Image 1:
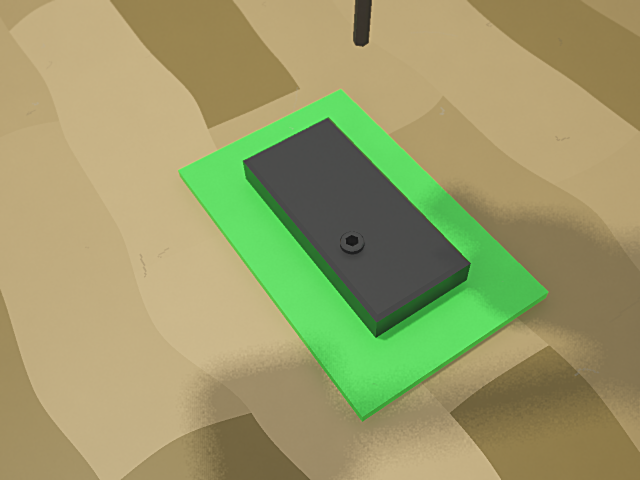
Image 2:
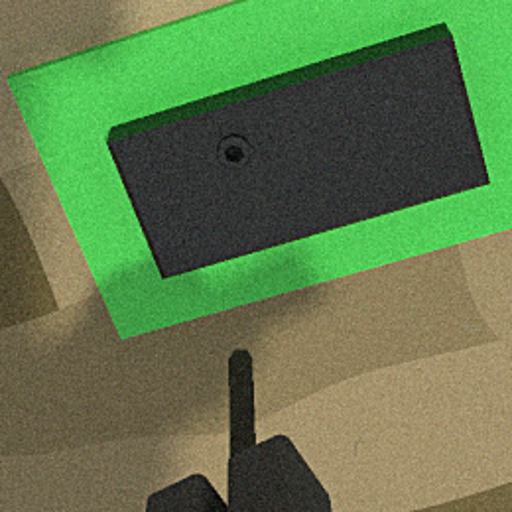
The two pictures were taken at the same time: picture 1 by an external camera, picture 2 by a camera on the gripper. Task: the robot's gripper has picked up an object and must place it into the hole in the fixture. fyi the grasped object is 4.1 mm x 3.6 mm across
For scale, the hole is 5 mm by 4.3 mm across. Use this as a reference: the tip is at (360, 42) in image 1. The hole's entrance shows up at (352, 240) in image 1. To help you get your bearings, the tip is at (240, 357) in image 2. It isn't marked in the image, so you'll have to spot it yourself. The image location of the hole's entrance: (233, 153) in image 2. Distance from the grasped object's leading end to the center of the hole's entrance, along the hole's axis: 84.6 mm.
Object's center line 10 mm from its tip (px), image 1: (362, 8)
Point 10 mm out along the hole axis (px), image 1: (352, 223)
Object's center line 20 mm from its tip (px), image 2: (242, 433)
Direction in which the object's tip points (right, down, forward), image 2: [0.00, -0.47, 0.88]
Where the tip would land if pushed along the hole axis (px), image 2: (237, 162)
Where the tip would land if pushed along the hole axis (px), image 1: (357, 237)
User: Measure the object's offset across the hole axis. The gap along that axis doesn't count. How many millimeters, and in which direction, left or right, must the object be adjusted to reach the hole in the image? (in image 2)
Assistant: 1 mm, left
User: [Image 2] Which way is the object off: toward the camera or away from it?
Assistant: Away from the camera, 2 mm.
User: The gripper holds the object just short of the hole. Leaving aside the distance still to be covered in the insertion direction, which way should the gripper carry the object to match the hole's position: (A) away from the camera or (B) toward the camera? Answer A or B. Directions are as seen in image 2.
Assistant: B
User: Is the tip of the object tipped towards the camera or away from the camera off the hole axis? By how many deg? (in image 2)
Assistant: Towards, 2.6°
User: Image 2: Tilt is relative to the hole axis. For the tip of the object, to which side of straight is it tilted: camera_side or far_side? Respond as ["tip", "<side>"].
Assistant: ["tip", "camera_side"]
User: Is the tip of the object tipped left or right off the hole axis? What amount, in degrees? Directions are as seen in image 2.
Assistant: Left, 0.2°
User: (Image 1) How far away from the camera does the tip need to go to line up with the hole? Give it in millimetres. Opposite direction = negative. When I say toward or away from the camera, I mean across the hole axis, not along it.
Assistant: -2
